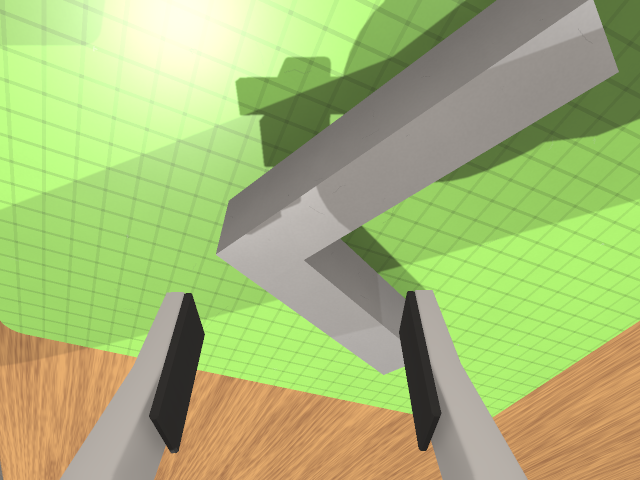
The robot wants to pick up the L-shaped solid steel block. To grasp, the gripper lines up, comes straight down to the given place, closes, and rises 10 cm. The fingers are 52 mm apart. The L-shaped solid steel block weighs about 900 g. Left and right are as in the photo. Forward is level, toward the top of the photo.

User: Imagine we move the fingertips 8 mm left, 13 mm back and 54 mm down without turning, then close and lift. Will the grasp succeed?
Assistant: Yes.

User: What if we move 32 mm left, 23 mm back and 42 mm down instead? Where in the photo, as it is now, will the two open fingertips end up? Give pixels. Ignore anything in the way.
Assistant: (145, 262) and (288, 260)
